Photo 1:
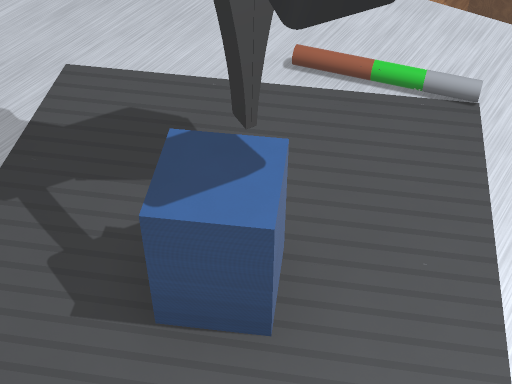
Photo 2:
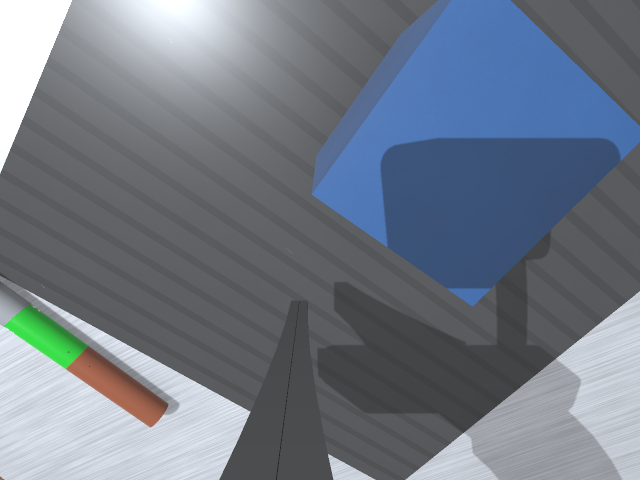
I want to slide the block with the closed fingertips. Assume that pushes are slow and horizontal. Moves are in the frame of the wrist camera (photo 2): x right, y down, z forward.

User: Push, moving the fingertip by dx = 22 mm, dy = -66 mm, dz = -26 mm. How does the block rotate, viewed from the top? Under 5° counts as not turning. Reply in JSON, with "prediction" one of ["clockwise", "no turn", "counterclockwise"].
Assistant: {"prediction": "clockwise"}

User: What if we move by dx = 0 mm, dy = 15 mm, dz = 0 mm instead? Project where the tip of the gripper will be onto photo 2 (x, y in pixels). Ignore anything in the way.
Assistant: (300, 350)
